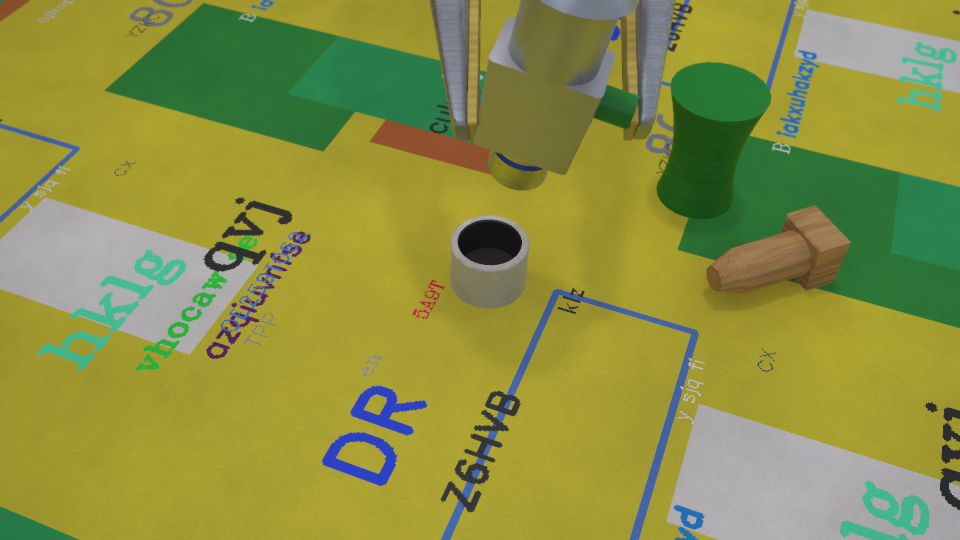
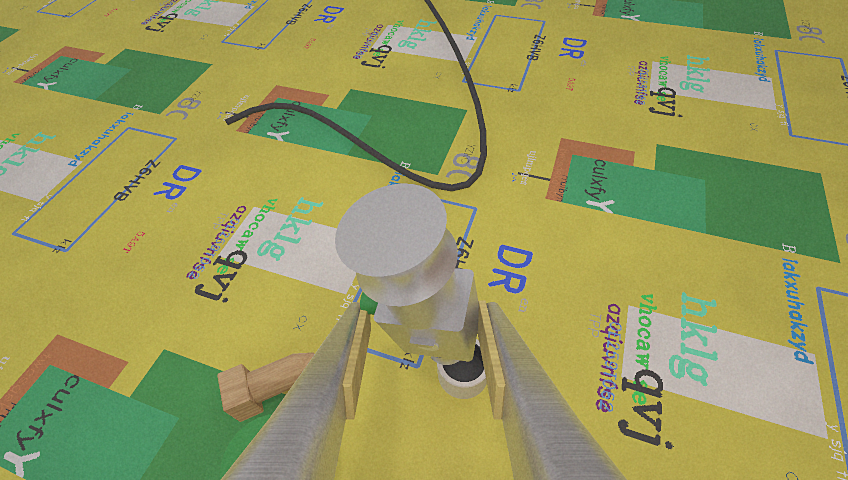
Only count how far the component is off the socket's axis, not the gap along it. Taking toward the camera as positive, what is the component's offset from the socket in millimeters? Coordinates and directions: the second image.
4 mm
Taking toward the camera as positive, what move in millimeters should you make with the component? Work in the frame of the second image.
-4 mm
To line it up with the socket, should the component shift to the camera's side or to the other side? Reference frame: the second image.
the other side
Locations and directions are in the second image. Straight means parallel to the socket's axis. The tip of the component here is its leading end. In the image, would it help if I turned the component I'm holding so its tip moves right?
No
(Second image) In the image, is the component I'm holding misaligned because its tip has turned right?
Yes
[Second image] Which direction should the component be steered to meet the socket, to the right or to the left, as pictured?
It should be steered to the right.
